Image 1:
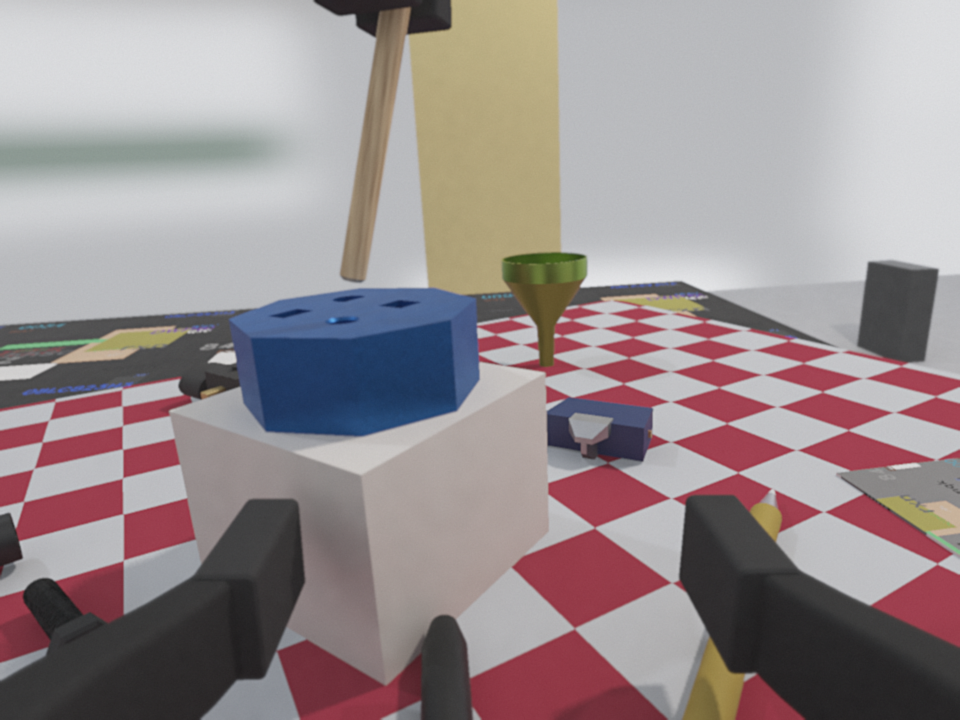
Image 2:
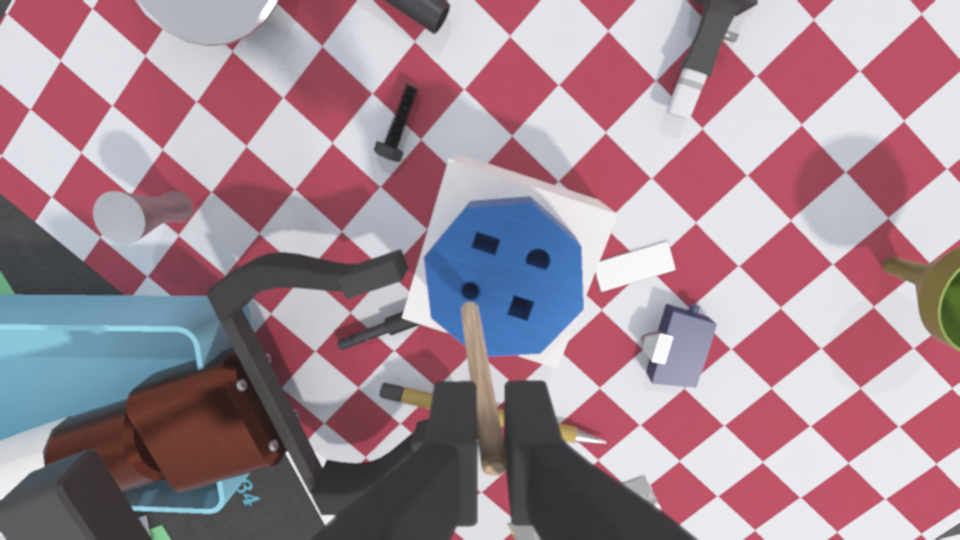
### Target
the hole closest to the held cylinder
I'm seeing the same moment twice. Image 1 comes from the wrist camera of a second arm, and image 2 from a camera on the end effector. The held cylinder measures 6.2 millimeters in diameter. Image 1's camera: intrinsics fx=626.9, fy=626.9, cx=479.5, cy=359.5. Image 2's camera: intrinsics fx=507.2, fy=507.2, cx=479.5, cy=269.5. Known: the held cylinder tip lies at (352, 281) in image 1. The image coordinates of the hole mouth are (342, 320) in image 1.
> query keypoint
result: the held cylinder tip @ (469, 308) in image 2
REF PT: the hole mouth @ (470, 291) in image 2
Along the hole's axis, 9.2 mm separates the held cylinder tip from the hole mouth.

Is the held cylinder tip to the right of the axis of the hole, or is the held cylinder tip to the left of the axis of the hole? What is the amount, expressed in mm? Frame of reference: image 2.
right, 1.6 mm
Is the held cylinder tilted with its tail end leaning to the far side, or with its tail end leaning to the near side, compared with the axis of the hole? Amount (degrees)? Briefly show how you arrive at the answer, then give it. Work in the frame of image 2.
Leading end at (469, 308)
50 mm back along its center line: (484, 401)
If it were straight, that would be at (451, 369)
The difference has a component of 25.2 px to the far side
At about 3.4 px/mm, that's 25.2 / 3.4 = 7.4 mm
Its tail end leans asin(7.4 / 50) = 9° that way, so its leading end points to the near side
So: far side, 9°
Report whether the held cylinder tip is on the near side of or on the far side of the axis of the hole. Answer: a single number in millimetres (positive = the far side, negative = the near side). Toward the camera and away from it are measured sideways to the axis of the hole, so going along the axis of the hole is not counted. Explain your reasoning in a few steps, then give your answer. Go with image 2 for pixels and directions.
Image 2: leading end at (469, 308), hole at (470, 291)
Image 1: leading end at (352, 281), hole at (342, 320)
Let g be the gap along the axis, d the offset away from image 2's camera, and s the offset to the right in image 2
s ≈ 1.6 mm
In image 2 it looks 5.7 mm out along the axis: 0.3 g + 0.95 d - 0.01 s = 5.7
In image 1 it looks 8.8 mm out along the axis: 0.98 g - 0.16 d + 0.14 s = 8.8
Solving: g = 9.3 mm, d = 3.1 mm
So: 3.1
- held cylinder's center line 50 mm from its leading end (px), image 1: (388, 54)
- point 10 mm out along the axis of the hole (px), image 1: (337, 278)
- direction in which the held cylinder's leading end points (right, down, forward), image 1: [-0.20, 0.96, 0.19]
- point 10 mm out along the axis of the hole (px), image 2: (467, 299)
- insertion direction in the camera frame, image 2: [0.07, -0.25, 0.97]
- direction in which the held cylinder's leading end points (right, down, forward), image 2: [-0.10, -0.44, 0.89]
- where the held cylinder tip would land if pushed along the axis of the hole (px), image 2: (471, 300)
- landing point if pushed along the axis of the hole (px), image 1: (356, 320)
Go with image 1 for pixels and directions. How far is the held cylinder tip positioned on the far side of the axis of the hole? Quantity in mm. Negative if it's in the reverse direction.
-1.2
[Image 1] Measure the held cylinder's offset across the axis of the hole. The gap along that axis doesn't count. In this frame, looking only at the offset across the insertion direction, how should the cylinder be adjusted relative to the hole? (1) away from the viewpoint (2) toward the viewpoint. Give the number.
1
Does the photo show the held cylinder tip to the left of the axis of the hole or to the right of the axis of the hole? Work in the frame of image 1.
right
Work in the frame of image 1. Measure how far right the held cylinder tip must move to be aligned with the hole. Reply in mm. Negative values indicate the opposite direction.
-3.2
